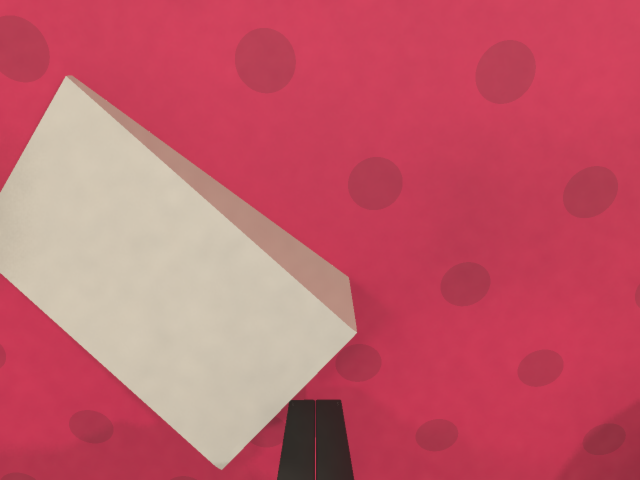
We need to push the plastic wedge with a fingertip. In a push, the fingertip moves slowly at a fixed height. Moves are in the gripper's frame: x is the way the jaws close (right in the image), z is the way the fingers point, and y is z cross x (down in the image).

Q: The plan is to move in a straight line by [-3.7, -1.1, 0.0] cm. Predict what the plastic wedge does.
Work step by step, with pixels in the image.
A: The push goes from [315, 412] to [194, 386].
In the image, it goes mostly left.
The center of mass is at [194, 300]. Projected to the push's height, it's at [192, 305].
The push's line passes below the center of mass.
Pushing left, below the center of mass, turns it clockwise.
Answer: It slides, and turns clockwise by about 25° (seen from above).

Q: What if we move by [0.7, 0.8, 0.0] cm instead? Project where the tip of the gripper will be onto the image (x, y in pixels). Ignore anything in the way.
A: [337, 431]
